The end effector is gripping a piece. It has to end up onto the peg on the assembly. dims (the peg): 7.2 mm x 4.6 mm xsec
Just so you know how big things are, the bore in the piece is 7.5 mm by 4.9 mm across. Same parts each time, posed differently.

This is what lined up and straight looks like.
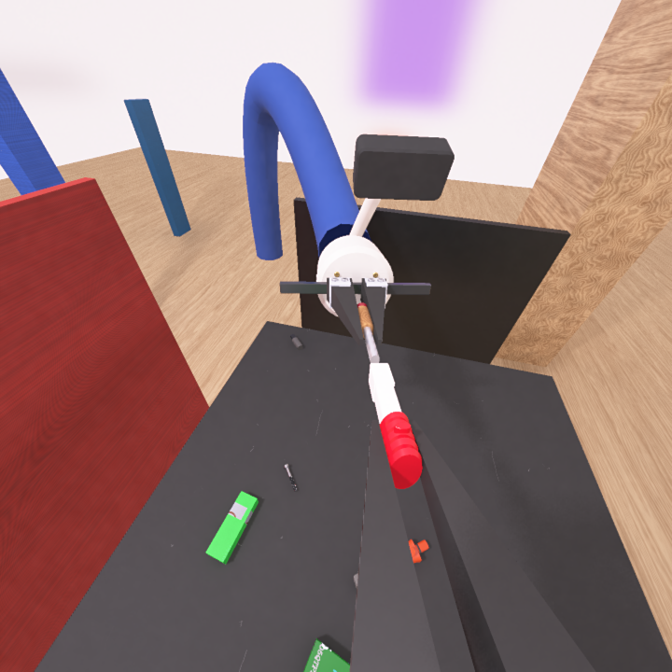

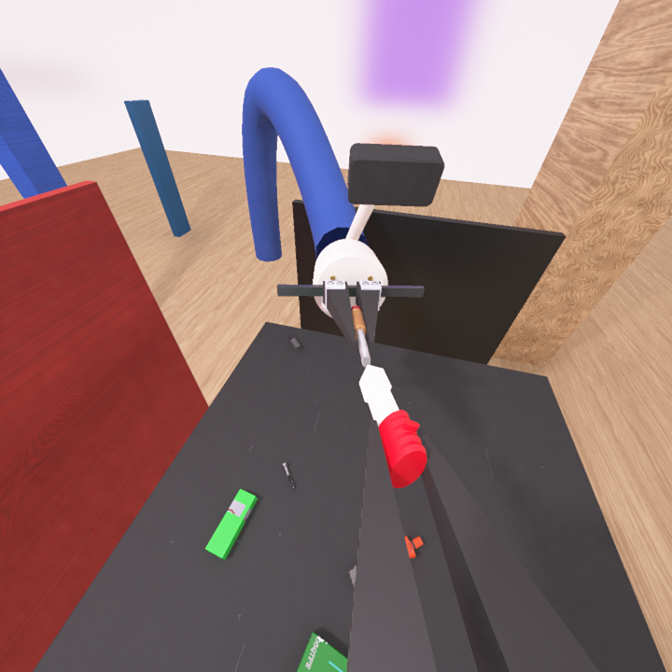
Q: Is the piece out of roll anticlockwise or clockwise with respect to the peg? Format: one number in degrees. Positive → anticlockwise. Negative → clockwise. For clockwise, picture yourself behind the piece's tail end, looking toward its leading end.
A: -19
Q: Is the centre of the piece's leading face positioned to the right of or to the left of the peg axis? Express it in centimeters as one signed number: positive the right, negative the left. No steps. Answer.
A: 0.08
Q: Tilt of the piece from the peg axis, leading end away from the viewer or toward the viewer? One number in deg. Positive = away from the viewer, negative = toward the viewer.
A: 2
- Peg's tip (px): (366, 362)
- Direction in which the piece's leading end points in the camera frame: [-0.12, -0.42, 0.90]

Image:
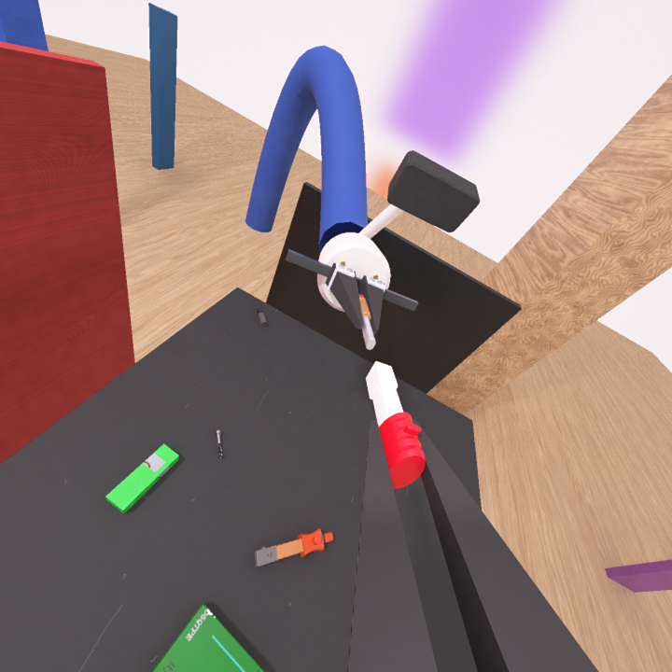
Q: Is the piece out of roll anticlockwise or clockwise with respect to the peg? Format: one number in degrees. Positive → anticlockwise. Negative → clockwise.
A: 0
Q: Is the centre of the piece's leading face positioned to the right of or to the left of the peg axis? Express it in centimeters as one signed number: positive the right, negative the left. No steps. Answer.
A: 0.00
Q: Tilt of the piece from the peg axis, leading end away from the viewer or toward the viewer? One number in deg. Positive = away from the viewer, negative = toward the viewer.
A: 0
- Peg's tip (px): (370, 344)
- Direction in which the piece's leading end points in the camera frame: [-0.04, -0.47, 0.88]
